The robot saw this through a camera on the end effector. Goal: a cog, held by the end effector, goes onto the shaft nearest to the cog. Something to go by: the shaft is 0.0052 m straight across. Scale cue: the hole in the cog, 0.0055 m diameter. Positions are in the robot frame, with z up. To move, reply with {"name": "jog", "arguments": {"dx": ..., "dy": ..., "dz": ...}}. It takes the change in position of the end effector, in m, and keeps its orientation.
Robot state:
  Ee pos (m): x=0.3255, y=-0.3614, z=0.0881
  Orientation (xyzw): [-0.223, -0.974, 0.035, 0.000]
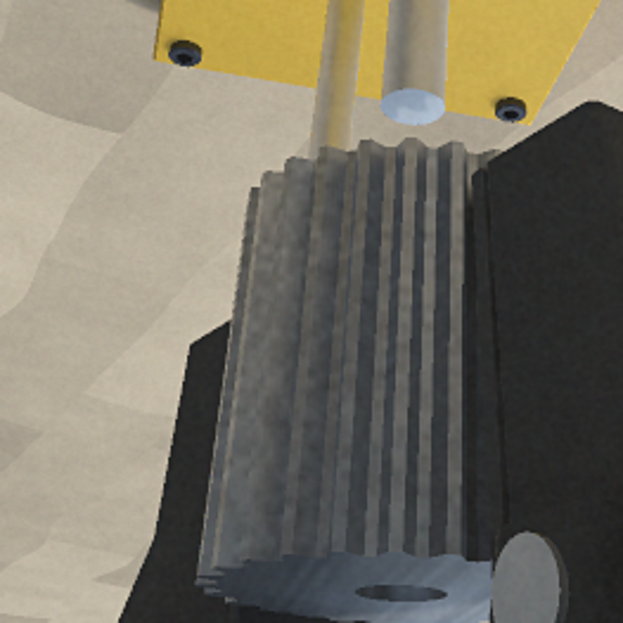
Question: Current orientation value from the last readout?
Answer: [-0.223, -0.974, 0.035, 0.000]
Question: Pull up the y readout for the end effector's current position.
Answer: -0.3614 m
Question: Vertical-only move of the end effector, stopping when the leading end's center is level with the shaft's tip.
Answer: {"name": "jog", "arguments": {"dx": 0.0000, "dy": 0.0000, "dz": -0.0112}}
